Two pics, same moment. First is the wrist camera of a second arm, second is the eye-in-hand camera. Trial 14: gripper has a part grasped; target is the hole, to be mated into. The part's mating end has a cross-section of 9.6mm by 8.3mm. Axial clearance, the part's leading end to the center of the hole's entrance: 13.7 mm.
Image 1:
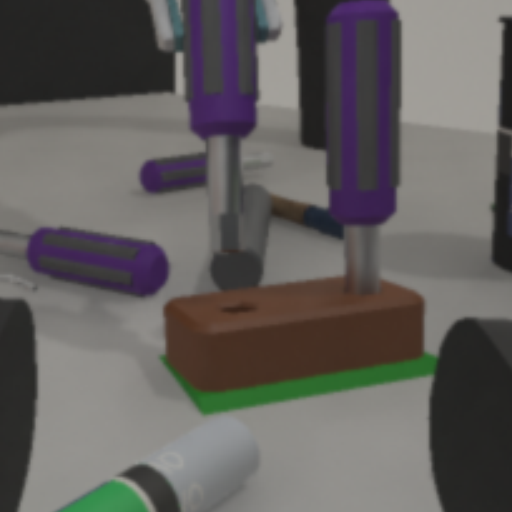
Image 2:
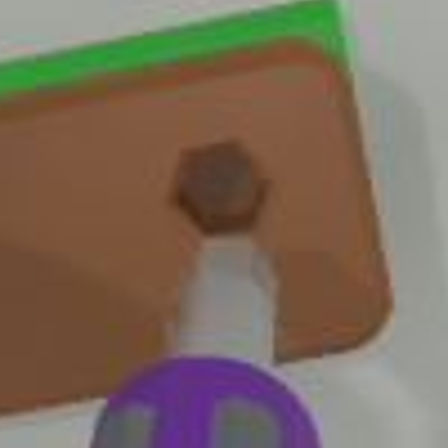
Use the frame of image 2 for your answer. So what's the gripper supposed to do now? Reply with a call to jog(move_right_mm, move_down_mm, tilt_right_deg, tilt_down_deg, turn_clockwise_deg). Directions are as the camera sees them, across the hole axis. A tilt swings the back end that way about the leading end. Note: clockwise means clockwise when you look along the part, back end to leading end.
jog(-0.9, -5.4, 2, -12, -13)
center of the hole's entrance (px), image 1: (237, 307)
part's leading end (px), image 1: (227, 252)
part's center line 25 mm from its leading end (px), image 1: (224, 158)
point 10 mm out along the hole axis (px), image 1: (235, 270)
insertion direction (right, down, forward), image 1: [0.05, 0.97, 0.23]
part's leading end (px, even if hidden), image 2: (228, 273)
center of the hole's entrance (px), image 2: (221, 194)
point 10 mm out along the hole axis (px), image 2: (219, 212)
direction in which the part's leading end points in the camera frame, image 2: [0.08, -0.37, 0.93]
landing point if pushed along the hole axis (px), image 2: (229, 244)
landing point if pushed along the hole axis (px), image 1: (230, 302)
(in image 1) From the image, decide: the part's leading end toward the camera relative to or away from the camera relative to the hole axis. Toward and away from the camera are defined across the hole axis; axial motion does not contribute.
away
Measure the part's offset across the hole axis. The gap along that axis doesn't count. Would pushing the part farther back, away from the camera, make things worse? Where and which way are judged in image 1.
Yes
